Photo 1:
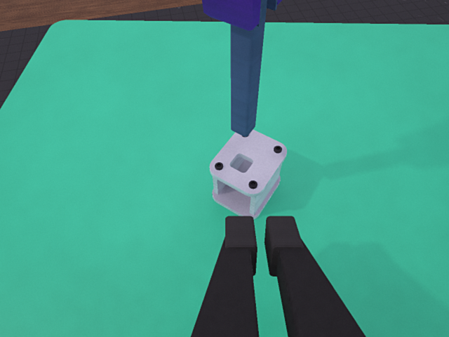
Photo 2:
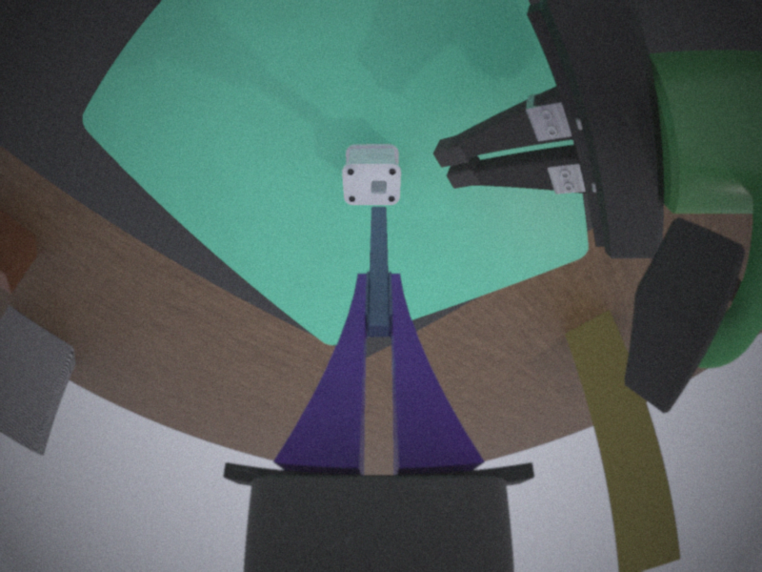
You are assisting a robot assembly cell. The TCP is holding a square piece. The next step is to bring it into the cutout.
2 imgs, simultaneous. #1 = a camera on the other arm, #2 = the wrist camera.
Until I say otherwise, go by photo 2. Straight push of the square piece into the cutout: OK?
Yes. It's lined up and straight, so slide it straight in.
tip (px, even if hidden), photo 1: x=243, y=127
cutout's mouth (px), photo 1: x=241, y=162
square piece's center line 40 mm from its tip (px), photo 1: x=246, y=54
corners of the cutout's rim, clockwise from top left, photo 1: x=238, y=152, x=254, y=160, x=244, y=174, x=228, y=165
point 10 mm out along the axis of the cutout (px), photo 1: x=242, y=151
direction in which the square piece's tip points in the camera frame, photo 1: [0.02, 0.55, 0.83]
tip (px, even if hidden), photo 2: x=378, y=212
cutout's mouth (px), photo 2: x=378, y=187
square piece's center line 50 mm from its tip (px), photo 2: x=378, y=272
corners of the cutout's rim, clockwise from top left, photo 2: x=370, y=180, x=386, y=180, x=386, y=193, x=371, y=193
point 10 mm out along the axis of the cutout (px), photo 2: x=378, y=195
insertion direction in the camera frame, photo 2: [0.00, -0.75, 0.67]
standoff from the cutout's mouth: 28.8 mm
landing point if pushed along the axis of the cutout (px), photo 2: x=378, y=187
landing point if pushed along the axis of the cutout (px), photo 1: x=241, y=162
